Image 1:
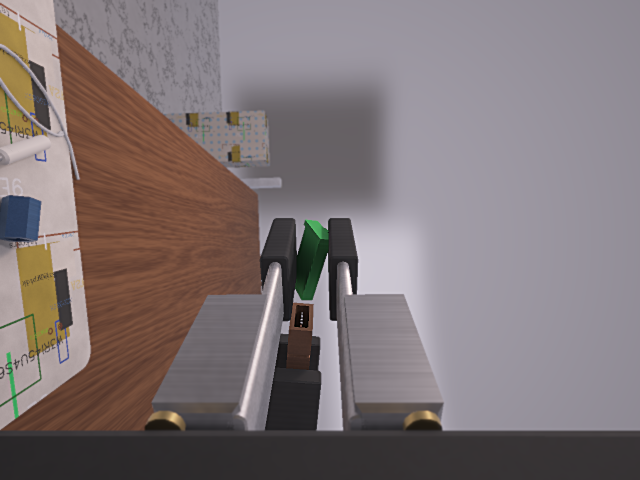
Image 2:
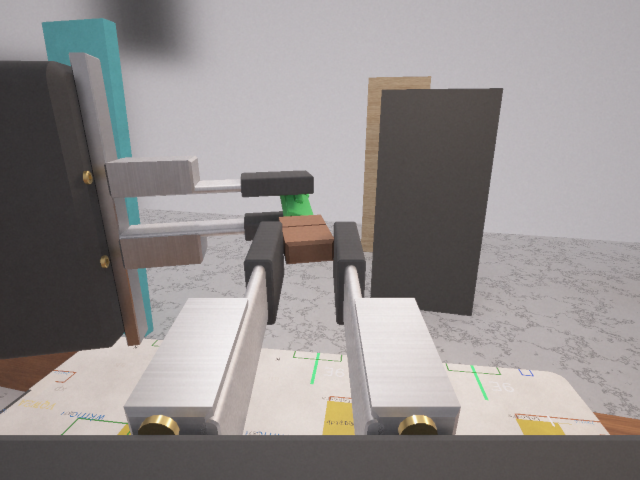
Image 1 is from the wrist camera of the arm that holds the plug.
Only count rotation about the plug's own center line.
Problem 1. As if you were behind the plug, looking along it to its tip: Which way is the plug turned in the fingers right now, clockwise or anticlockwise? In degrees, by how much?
Anticlockwise, 23°
